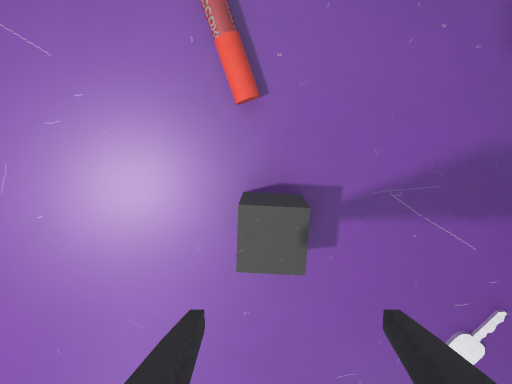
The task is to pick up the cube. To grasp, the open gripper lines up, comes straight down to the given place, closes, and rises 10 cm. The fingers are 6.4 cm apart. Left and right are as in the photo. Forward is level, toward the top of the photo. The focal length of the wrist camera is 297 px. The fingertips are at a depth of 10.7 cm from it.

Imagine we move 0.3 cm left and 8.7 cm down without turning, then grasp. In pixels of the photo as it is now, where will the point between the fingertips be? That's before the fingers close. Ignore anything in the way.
(274, 238)

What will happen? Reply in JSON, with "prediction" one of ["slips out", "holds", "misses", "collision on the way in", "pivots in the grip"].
{"prediction": "holds"}
